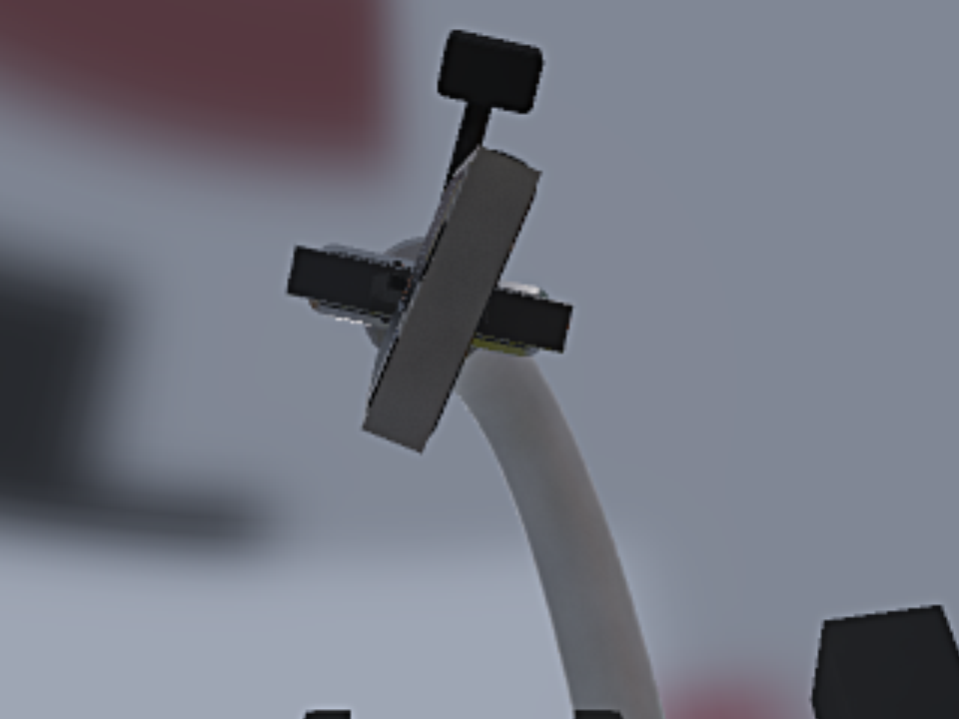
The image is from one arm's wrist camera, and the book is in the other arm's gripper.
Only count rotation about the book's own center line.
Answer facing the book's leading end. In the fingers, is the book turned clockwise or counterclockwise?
clockwise
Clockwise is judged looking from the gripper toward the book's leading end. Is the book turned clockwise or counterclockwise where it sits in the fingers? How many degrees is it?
counterclockwise, 11 degrees
